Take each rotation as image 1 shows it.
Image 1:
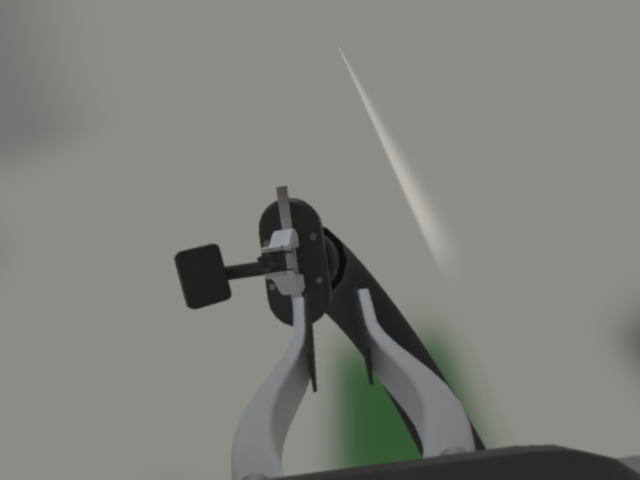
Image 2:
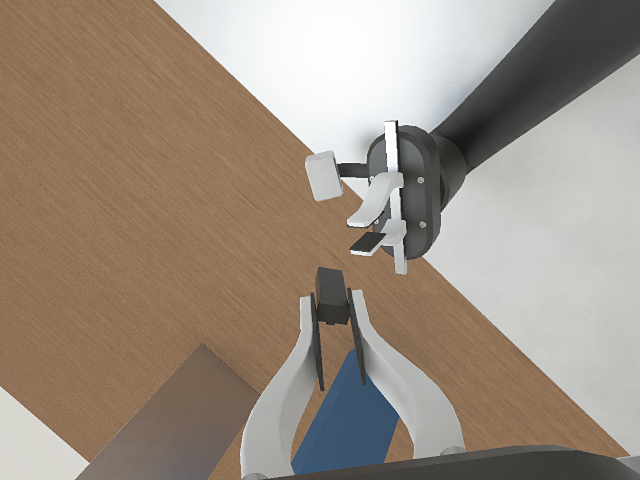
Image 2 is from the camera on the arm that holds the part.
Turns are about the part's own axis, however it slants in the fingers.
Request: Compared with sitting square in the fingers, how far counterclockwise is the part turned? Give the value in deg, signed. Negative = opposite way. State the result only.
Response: +19
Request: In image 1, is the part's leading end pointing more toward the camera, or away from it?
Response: toward
